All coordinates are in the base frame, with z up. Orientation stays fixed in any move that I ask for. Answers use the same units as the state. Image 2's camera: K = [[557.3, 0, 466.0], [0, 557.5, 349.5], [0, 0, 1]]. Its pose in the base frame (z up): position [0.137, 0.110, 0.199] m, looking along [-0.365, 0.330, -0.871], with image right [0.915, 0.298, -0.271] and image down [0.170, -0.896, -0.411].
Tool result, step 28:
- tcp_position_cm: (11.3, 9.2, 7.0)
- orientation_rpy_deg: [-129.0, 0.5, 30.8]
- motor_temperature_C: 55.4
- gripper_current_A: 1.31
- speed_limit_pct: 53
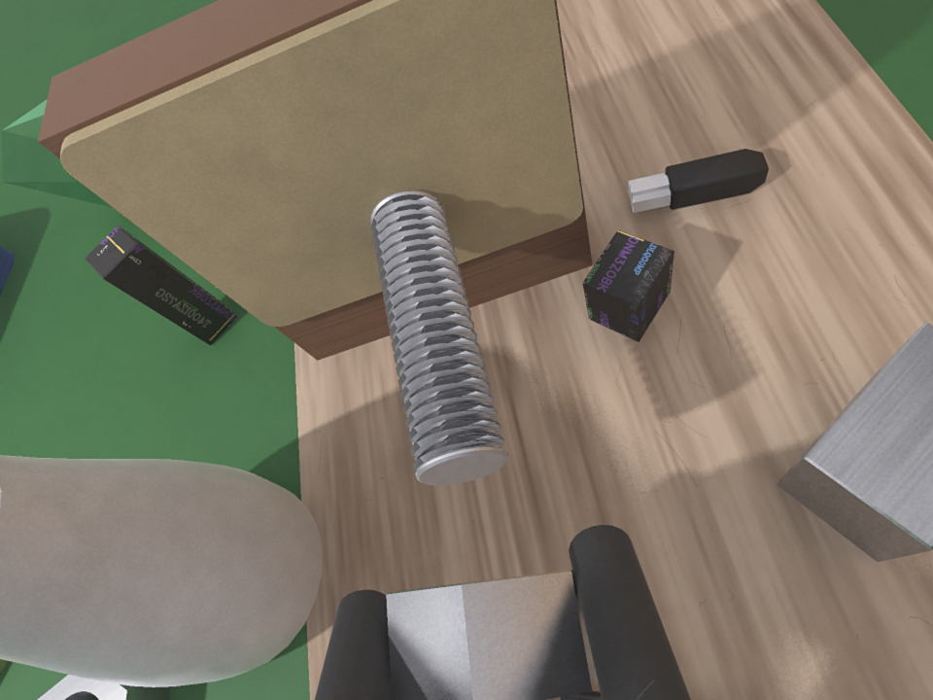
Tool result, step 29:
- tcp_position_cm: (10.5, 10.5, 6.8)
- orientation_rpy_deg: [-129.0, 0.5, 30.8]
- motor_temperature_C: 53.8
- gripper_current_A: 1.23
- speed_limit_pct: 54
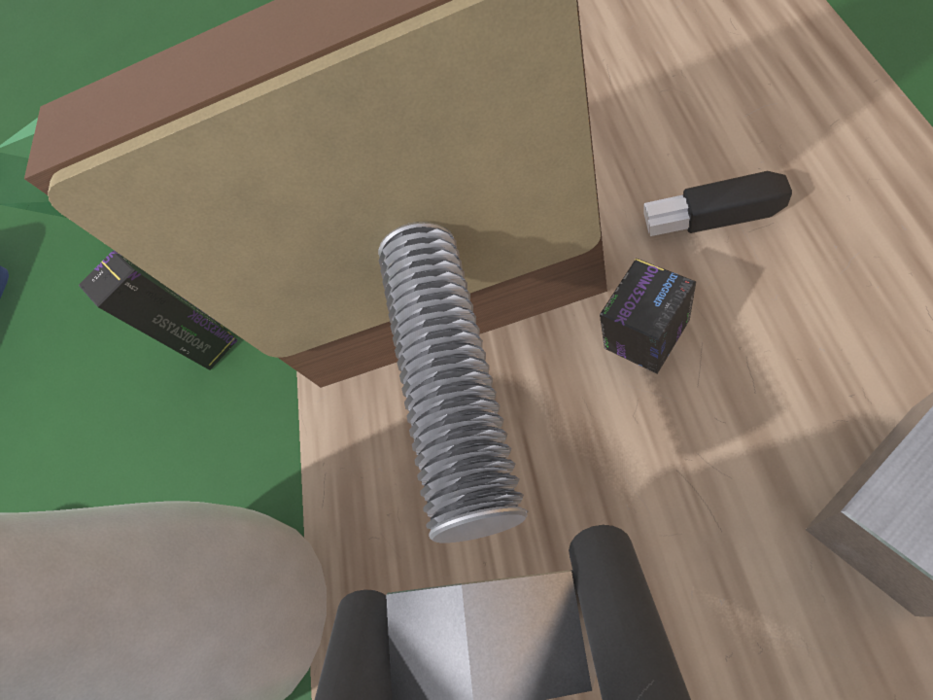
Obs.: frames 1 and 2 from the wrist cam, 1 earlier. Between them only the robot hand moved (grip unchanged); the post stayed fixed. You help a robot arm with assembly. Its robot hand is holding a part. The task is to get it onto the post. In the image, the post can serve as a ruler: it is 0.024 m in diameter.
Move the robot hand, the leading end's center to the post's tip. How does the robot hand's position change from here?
(-0.5, 1.0, -0.1)

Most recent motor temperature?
53.8 C

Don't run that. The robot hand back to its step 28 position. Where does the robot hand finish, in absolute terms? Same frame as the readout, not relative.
(11.3, 9.2, 7.0)

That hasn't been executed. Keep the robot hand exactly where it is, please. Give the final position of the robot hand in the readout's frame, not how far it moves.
(10.5, 10.5, 6.8)
